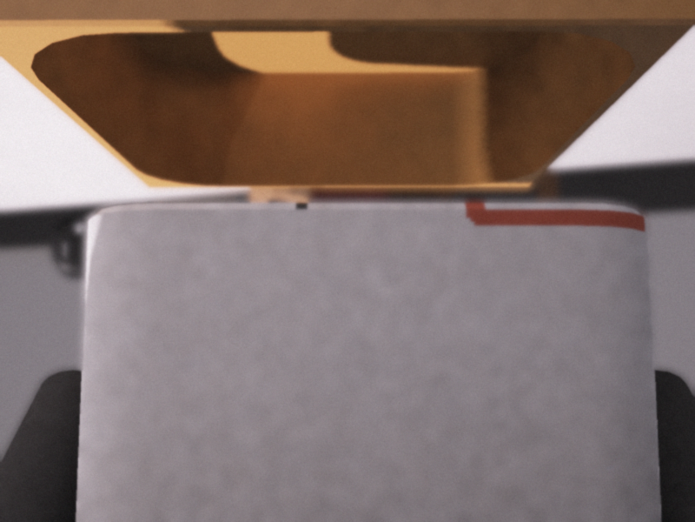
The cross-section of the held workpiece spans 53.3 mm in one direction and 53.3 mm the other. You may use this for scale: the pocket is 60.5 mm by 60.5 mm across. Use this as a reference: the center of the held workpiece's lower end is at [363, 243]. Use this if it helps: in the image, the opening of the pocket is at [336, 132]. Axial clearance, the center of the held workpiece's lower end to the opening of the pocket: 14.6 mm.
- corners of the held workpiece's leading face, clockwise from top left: [74, 202], [663, 202], [528, 267], [191, 267]
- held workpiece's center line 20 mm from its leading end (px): [363, 412]
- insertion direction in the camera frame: [0.00, -0.99, 0.13]
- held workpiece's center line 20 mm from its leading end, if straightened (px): [364, 412]
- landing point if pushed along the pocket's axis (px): [362, 126]
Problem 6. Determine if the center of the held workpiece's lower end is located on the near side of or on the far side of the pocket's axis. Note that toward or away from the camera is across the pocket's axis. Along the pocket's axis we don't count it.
near side
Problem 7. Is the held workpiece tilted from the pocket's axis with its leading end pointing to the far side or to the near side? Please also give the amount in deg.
1° to the near side
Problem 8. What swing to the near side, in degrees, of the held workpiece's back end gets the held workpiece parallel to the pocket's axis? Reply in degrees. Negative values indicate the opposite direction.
1
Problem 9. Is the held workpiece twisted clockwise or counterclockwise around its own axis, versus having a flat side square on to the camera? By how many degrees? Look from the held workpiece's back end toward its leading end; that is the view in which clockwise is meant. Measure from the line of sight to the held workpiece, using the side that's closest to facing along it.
1° clockwise
